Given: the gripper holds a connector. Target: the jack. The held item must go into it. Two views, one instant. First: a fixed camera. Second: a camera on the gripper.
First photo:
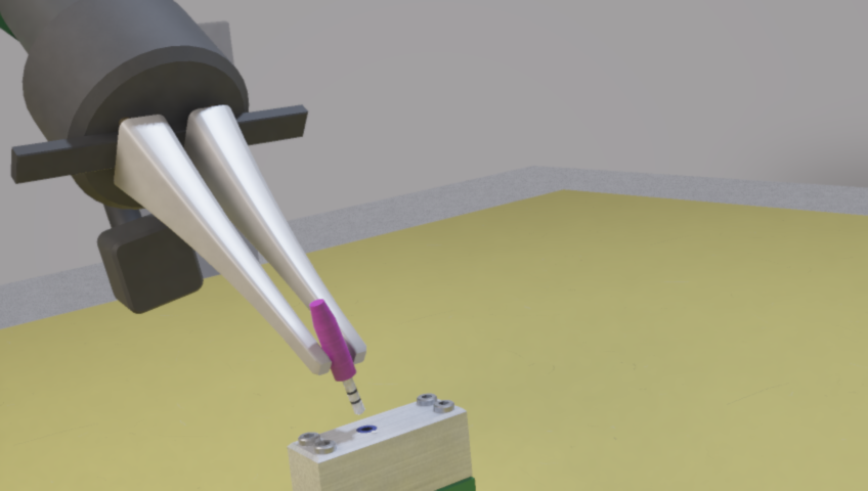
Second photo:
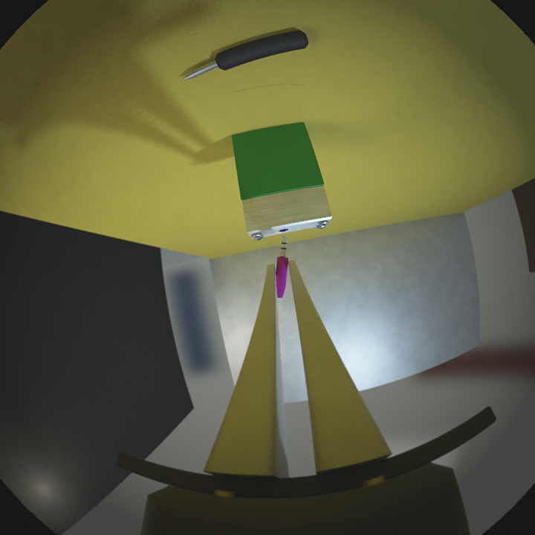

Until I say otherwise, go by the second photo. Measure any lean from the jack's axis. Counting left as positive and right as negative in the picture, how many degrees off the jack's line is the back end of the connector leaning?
16°

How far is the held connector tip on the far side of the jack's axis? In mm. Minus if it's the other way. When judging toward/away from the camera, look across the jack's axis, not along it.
-2.6

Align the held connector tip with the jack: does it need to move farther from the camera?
yes
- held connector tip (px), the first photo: (360, 412)
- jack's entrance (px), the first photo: (366, 429)
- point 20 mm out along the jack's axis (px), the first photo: (360, 368)
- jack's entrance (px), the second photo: (283, 230)
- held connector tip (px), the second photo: (284, 236)
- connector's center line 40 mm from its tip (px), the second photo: (278, 297)
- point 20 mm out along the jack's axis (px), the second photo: (289, 259)
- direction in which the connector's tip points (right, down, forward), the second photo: [0.10, -0.99, 0.06]
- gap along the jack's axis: 5.1 mm
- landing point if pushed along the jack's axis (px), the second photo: (283, 229)
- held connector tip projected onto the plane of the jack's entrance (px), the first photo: (361, 427)

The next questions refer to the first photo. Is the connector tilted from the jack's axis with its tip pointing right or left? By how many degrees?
right, 14°

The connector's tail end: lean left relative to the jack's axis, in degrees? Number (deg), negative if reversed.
14

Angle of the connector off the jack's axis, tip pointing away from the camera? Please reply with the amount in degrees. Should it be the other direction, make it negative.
8

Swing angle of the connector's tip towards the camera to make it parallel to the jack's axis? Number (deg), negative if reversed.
8

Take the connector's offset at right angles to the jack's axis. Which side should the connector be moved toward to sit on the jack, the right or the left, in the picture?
right

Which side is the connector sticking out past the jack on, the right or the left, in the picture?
left
